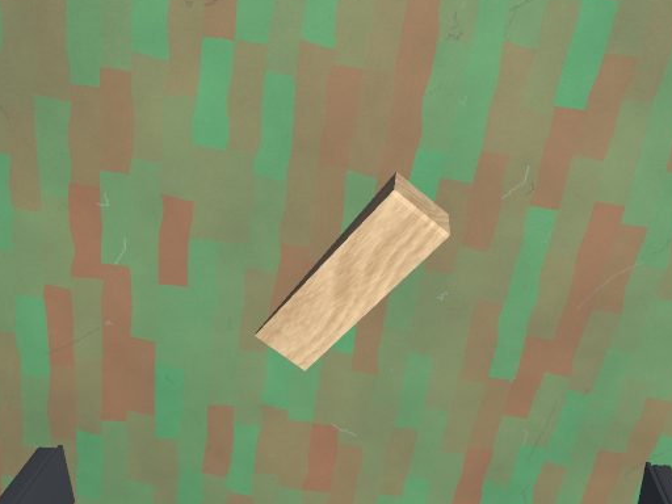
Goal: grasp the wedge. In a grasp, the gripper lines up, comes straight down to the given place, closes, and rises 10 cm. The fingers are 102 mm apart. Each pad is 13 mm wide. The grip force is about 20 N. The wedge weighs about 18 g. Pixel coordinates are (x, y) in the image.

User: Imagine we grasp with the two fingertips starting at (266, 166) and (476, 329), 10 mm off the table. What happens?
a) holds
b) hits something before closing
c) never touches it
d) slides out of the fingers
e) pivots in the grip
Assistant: a
